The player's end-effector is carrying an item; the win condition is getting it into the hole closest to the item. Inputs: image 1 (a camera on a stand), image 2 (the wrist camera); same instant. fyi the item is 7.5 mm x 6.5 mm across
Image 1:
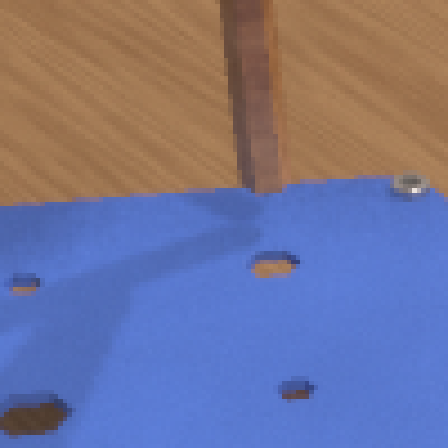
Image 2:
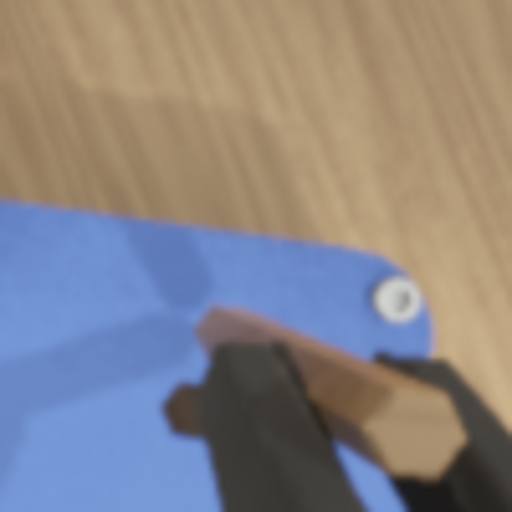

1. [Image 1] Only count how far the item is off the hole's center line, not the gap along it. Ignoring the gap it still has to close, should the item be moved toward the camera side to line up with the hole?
Yes
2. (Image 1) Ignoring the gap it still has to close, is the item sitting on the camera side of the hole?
No
